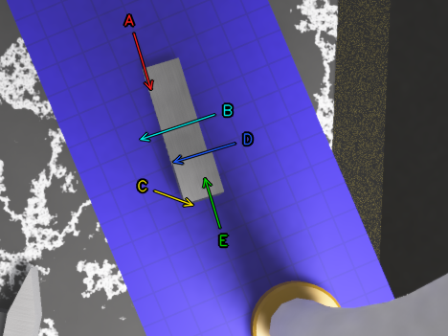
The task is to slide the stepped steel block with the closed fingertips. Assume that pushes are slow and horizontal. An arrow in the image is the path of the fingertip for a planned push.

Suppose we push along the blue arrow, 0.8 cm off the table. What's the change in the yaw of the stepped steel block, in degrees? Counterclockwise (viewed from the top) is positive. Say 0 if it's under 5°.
-41
